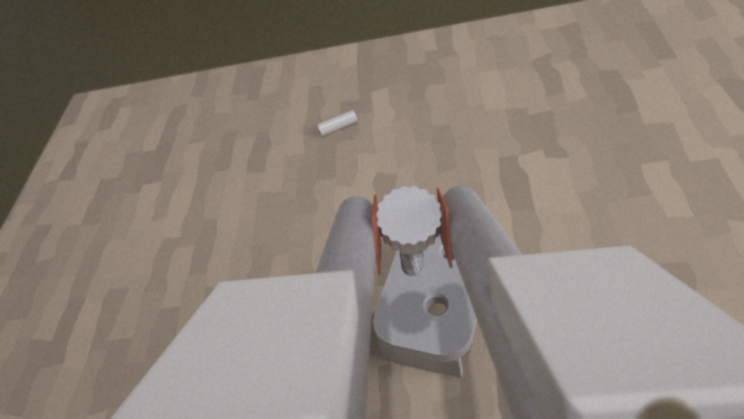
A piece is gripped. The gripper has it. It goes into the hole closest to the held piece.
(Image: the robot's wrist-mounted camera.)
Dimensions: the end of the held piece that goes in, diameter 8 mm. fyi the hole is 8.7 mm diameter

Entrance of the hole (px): (435, 304)
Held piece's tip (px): (412, 266)
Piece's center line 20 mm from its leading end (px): (410, 243)
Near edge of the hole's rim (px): (437, 313)
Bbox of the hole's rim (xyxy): [425, 295, 446, 314]
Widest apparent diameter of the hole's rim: 21 px
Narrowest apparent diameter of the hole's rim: 18 px
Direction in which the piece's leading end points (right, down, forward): [0.10, 0.47, 0.88]
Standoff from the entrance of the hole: 0.039 m
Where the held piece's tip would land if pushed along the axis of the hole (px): (425, 318)
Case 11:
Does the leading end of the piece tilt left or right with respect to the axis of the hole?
Left
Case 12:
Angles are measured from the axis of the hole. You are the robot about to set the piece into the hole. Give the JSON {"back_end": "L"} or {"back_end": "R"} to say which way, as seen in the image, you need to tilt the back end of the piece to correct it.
{"back_end": "L"}
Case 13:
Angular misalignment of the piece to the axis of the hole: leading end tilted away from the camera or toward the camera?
Away
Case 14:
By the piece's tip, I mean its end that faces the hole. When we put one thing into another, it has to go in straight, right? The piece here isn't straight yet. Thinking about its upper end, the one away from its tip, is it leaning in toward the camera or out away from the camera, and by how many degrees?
In toward the camera, 12 degrees.
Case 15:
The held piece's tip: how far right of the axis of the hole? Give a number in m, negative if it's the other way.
-0.005
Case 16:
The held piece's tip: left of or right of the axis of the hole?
Left
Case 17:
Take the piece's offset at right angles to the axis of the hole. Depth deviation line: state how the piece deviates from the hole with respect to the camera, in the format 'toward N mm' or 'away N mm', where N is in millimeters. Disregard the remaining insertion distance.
toward 5 mm
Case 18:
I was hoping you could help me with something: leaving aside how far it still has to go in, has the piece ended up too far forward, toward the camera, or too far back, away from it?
forward
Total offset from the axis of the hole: 0.008 m
